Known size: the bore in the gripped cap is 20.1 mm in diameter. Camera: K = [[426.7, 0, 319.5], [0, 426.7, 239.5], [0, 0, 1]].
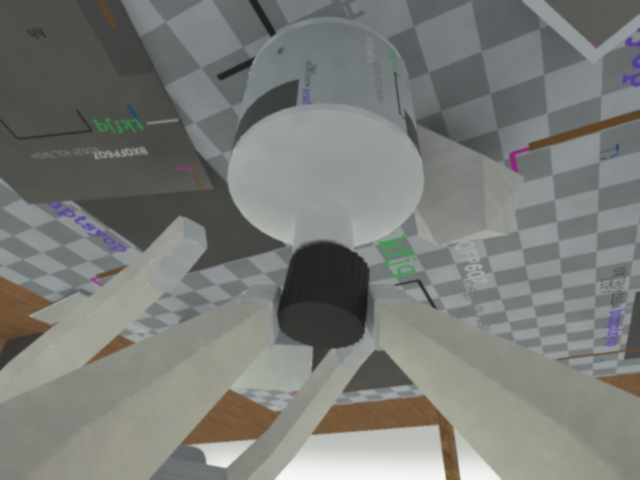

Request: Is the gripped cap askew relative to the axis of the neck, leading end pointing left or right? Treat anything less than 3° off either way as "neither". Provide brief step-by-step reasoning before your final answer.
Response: Leading end at (329, 270)
10 mm back along its center line: (324, 297)
If it were straight, that would be at (328, 299)
The difference has a component of 4.1 px left
At about 3.46 px/mm, that's 4.1 / 3.46 = 1.2 mm
Its rear end leans asin(1.2 / 10) = 7° that way, so its leading end points right
So: Right
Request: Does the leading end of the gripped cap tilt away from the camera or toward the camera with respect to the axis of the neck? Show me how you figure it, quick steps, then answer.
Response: If it were straight, the gripped cap would be seen about 58° from end-on
It's seen about 53° from end-on
Its rear end leans 58 - 53 = 5° toward the camera, so its leading end points away from the camera
So: Away
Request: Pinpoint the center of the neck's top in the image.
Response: (322, 258)
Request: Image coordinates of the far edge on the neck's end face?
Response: (322, 275)
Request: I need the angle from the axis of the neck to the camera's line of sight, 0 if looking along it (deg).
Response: 56
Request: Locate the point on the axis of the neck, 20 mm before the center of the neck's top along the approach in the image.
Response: (321, 317)
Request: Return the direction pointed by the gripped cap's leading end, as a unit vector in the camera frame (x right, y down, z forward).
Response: [0.15, -0.74, 0.65]
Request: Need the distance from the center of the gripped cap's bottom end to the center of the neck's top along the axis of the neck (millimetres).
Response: 4.2
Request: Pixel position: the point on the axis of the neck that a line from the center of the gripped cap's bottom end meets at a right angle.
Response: (322, 270)
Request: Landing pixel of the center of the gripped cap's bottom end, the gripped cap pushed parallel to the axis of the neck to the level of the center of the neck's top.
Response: (329, 258)
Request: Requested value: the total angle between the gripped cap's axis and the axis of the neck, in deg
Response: 8
